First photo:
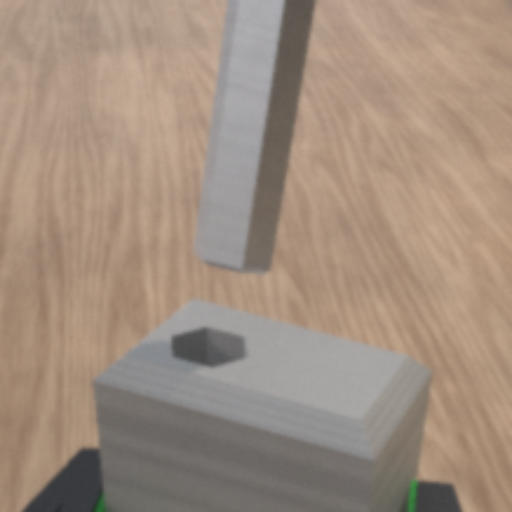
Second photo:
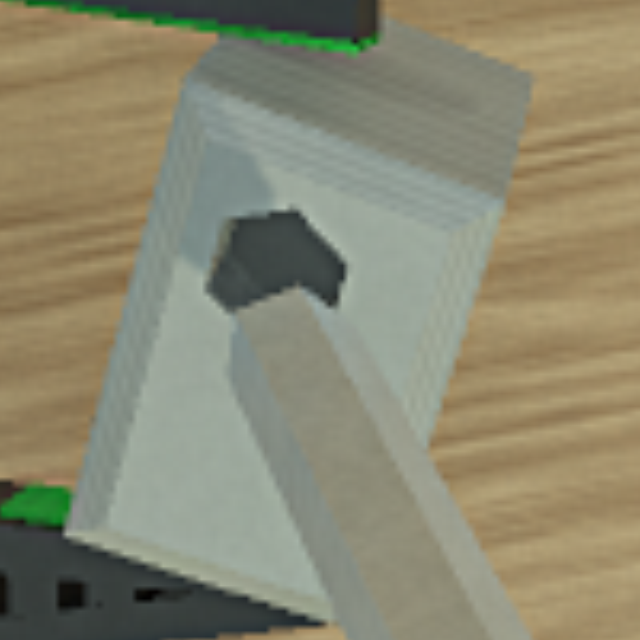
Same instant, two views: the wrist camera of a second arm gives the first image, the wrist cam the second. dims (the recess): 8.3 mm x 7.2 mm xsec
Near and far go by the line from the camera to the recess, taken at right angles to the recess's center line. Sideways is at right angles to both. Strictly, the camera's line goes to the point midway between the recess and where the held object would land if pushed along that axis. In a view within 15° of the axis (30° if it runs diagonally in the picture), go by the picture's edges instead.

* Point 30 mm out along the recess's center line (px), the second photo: [198, 429]
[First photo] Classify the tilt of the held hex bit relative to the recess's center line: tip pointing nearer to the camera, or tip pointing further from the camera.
Nearer
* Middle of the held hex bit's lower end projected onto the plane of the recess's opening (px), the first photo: [230, 341]
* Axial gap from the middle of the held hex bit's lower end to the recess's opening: 8.0 mm
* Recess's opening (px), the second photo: [276, 277]
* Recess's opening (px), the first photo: [209, 346]
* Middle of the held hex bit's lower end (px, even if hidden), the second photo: [289, 348]
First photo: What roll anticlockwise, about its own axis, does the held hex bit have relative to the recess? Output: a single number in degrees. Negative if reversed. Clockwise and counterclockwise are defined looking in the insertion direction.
8.6
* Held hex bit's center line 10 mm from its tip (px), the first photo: [247, 156]
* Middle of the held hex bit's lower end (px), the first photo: [231, 266]
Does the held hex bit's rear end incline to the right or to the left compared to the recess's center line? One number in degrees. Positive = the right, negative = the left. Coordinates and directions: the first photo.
8.8
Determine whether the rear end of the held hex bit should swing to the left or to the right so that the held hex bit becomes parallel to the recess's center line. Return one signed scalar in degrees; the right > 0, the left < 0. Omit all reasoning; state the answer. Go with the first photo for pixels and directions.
-8.8
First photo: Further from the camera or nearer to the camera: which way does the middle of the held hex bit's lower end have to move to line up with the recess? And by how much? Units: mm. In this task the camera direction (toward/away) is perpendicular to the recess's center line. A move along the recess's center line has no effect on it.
1.3 mm nearer
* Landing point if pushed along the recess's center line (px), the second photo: [306, 311]
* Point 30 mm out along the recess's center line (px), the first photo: [204, 9]
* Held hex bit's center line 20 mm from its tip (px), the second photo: [367, 499]
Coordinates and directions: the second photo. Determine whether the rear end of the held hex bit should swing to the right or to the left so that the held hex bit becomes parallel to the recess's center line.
Left
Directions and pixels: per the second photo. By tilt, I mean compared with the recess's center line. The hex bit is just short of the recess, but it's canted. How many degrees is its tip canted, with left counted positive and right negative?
+18.2°
